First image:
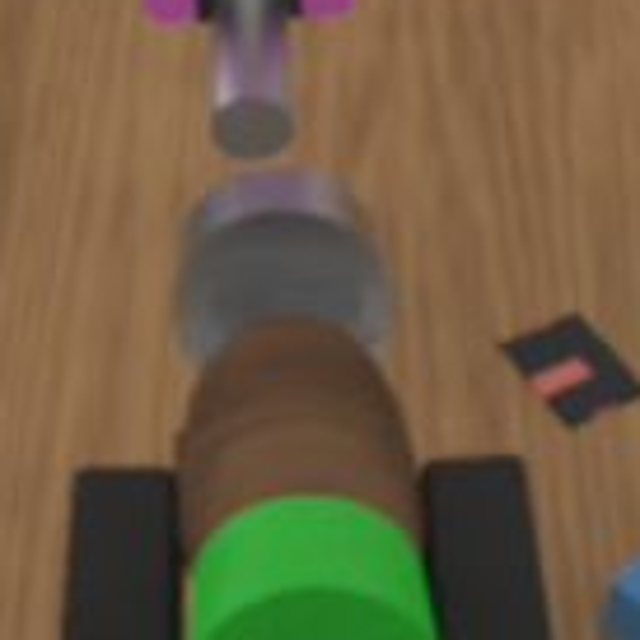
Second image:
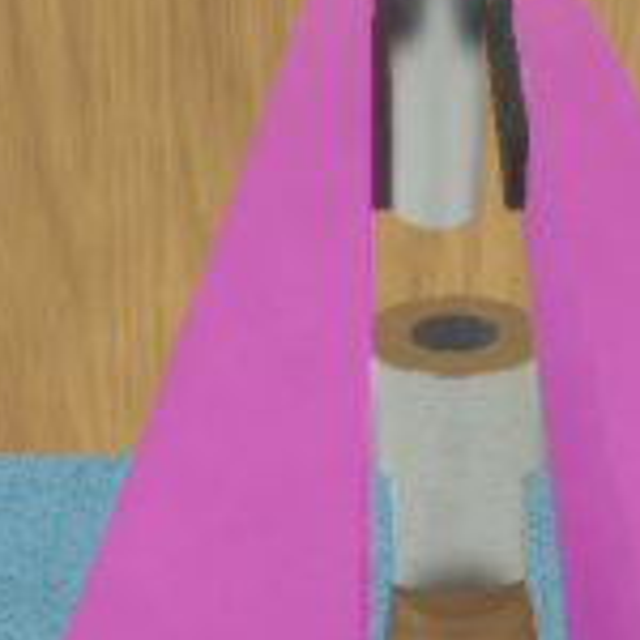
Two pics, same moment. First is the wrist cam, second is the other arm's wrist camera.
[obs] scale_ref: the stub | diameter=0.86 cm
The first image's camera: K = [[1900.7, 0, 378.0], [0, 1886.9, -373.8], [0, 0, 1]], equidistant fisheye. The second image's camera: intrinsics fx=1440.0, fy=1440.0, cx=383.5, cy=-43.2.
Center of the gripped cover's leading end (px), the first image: (278, 259)
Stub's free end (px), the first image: (251, 129)
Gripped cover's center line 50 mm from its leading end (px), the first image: (301, 526)
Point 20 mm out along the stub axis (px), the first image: (252, 262)
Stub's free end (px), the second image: (433, 199)
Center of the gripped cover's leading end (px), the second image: (453, 332)
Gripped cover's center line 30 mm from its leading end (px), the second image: (459, 595)
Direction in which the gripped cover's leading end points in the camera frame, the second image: [-0.03, -0.98, -0.18]
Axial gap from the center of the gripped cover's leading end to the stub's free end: 18.7 mm
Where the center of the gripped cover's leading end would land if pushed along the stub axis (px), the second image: (458, 191)
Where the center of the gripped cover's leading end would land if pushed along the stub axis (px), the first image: (275, 136)
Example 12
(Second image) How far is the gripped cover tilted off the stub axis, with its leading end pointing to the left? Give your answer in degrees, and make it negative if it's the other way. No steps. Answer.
3
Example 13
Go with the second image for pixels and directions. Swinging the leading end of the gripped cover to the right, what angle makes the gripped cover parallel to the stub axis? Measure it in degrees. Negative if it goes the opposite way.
3
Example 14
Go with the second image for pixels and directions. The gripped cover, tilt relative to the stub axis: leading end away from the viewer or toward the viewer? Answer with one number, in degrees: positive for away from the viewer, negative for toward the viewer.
20
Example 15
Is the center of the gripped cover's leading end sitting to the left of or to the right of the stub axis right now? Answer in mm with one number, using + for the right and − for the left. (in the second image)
2.3
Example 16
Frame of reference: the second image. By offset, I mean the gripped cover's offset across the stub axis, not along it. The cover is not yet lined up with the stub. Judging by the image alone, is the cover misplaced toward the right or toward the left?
Toward the right
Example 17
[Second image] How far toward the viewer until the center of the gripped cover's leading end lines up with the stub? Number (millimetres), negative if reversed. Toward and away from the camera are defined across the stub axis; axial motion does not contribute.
1.2
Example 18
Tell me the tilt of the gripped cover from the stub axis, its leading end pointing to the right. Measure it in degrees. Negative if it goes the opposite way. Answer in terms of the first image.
-1
